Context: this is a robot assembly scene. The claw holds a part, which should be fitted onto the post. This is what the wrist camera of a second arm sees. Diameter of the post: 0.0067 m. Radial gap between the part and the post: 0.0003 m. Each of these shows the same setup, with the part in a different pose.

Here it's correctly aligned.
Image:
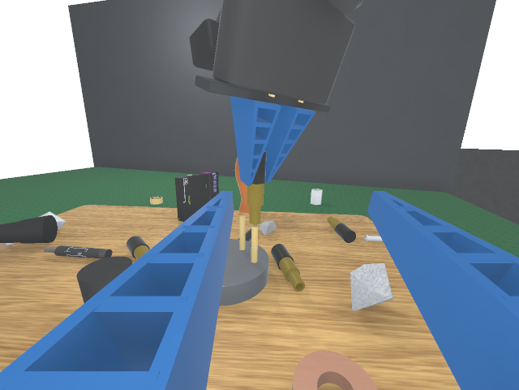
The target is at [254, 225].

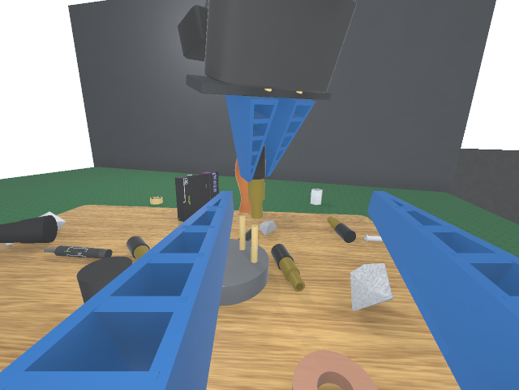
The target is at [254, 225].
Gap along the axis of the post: 0.90 cm

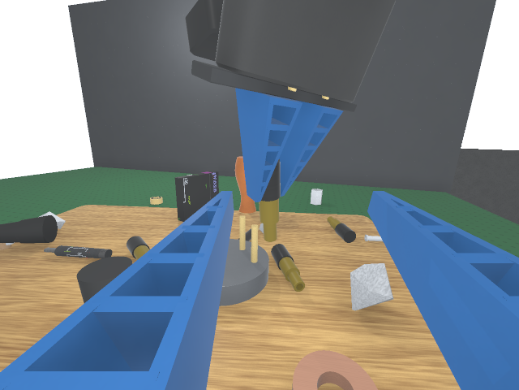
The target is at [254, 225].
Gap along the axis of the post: 0.12 cm

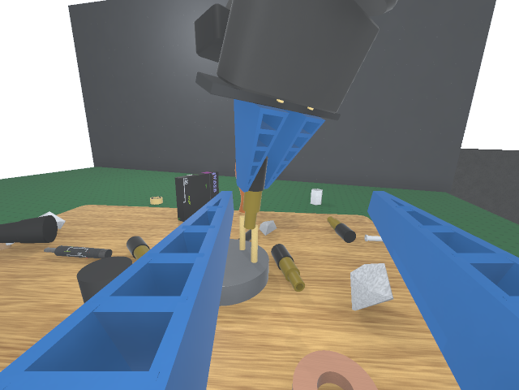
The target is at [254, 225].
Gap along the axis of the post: 0.17 cm

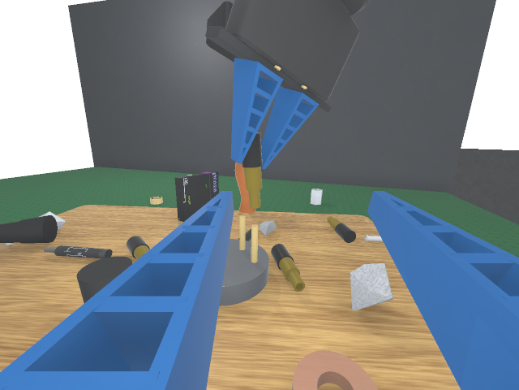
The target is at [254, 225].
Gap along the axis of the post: 1.94 cm

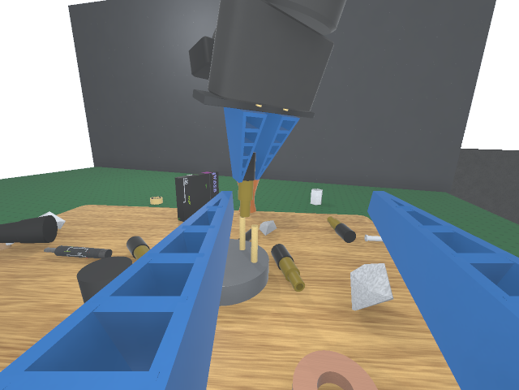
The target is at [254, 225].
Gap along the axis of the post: 0.06 cm

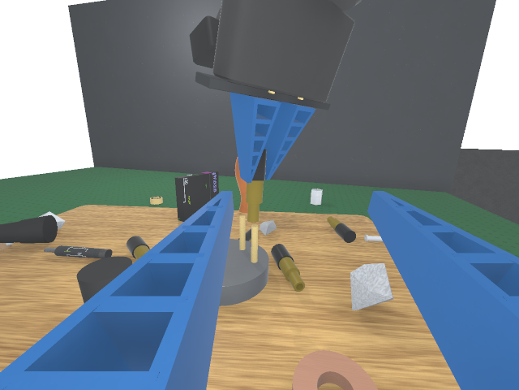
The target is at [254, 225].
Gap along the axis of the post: 0.59 cm

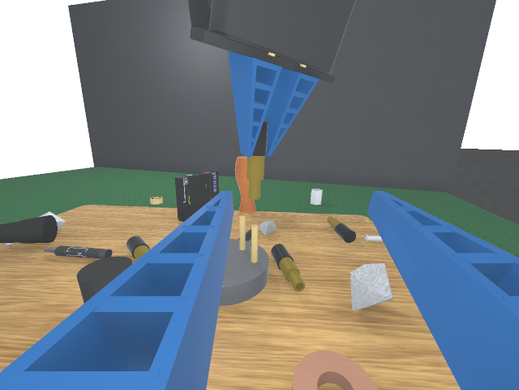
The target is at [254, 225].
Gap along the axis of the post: 2.87 cm
